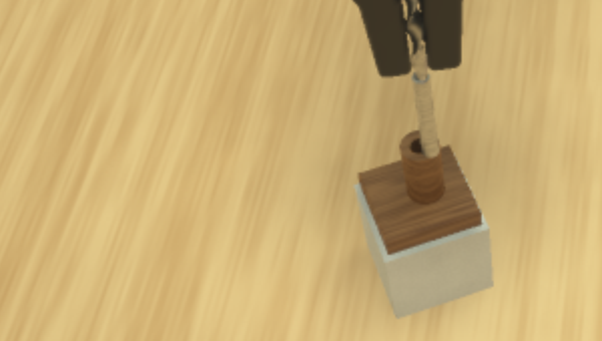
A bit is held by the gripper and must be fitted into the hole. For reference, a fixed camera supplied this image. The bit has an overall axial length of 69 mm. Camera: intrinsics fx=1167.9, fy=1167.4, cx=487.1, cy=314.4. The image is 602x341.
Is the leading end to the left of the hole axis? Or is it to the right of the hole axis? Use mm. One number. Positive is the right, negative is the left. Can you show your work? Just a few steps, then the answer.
Leading end at [430, 152], hole at [419, 145]
Gap along the axis ≈ 0.2 mm
Pushed straight in, it lands at [430, 152]
Its miss has a component of 10.0 px to the right
Scale that way ≈ 3.51 px/mm
Offset = 10.0 / 3.51 = 2.8 mm
So: 2.8
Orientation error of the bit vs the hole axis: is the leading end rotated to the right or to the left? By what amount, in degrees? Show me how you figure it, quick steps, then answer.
Leading end at [430, 152]
50 mm back along its center line: [413, 21]
If it were straight, that would be at [413, 20]
The difference has a component of 0.3 px to the left
At about 4.03 px/mm, that's 0.3 / 4.03 = 0.1 mm
Its rear end leans asin(0.1 / 50) = 0° that way
So: 0°
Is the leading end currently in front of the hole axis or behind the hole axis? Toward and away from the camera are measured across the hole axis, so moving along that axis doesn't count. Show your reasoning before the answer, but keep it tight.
Leading end at [430, 152], hole at [419, 145]
Gap along the axis ≈ 0.2 mm
Pushed straight in, it lands at [430, 152]
Its miss has a component of 8.4 px toward the viewer
Scale that way ≈ 2.68 px/mm
Offset = 8.4 / 2.68 = 3.1 mm
So: In front
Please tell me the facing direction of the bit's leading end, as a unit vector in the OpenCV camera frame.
[0.04, 0.53, 0.85]
